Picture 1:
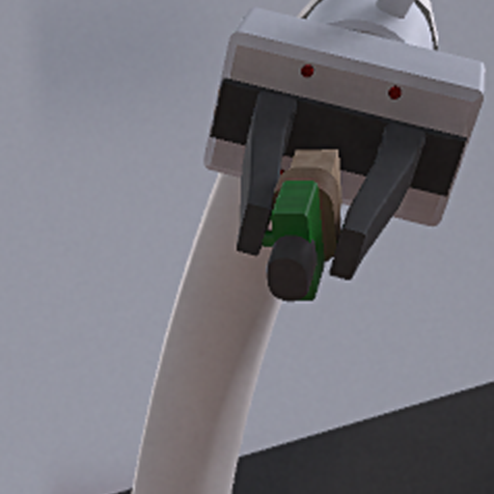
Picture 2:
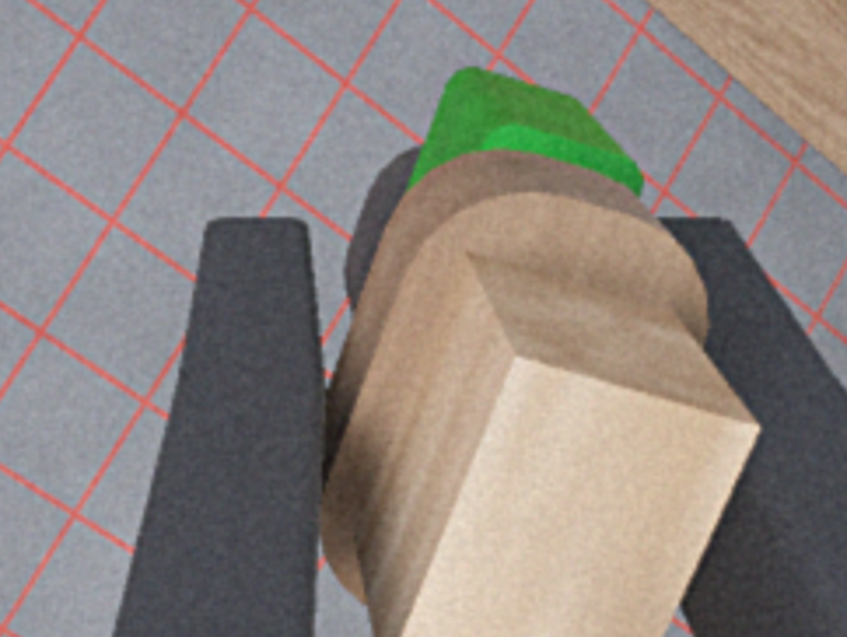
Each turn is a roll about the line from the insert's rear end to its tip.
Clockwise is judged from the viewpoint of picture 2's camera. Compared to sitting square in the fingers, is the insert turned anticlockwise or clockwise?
clockwise
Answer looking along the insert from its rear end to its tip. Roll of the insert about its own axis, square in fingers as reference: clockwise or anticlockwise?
clockwise
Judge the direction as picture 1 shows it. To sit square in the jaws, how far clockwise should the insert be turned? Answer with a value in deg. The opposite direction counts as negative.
17
